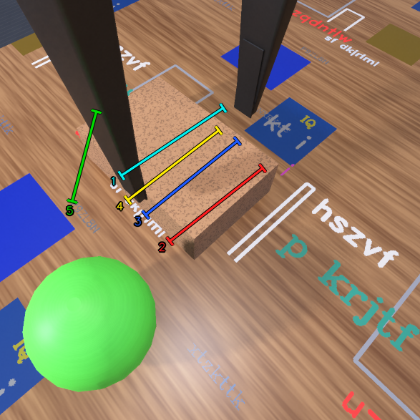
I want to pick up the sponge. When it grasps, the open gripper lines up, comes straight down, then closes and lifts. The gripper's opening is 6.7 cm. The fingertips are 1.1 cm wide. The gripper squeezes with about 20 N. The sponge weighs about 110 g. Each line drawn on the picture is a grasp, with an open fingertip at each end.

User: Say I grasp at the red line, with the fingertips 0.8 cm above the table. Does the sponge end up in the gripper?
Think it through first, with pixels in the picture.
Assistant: Open fingertips: (169, 241) and (262, 168)
Way in: clear.
The fingers overlap it by 1.7 cm from their tips.
Width at the pads: 5.9 cm
Once gripped, the pads press on it head-on.
Weight: about 110 g
Center of mass: (175, 160), 3.4 cm horizontally from the middle of where it's gripped
The pads can hold that.
Answer: Yes
